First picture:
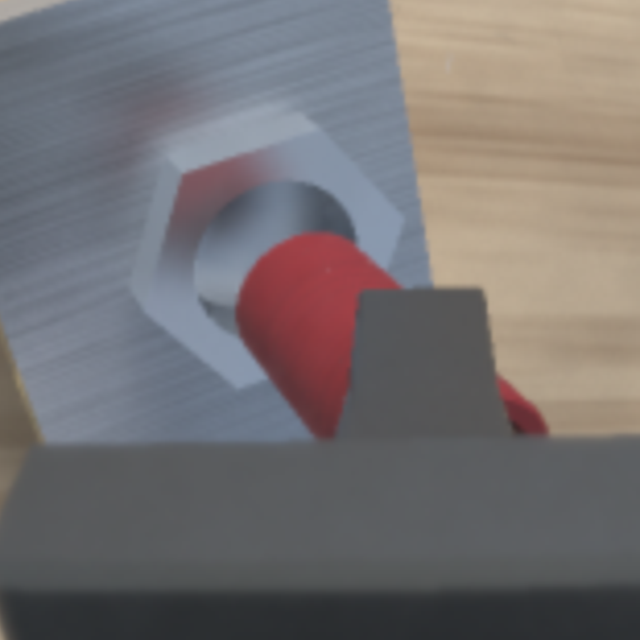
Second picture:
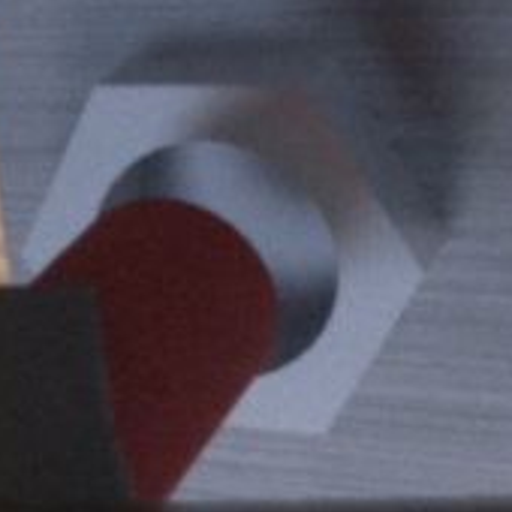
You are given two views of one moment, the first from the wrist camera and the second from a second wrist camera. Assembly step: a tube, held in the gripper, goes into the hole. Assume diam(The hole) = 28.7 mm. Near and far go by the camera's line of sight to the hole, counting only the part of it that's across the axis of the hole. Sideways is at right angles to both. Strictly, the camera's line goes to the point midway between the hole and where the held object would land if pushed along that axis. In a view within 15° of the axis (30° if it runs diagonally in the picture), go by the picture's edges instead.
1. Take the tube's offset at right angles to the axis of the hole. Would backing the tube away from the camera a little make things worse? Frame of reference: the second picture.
No

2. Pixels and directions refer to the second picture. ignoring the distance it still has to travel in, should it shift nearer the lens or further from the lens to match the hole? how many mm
further from the lens, 1.3 mm
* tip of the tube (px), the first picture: (307, 303)
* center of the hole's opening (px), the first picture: (277, 263)
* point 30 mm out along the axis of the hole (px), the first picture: (348, 340)
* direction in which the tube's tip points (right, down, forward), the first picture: [-0.43, -0.46, 0.77]
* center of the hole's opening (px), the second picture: (211, 264)
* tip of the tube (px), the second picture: (170, 302)
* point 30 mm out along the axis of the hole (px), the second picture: (110, 386)
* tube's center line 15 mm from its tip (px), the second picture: (116, 365)
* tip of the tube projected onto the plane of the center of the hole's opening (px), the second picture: (213, 252)
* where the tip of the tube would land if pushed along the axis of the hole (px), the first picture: (277, 271)

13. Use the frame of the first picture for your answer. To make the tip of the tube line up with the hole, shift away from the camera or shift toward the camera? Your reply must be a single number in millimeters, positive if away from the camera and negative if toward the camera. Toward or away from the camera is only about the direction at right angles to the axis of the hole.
-1.2

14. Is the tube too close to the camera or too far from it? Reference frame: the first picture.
Too far
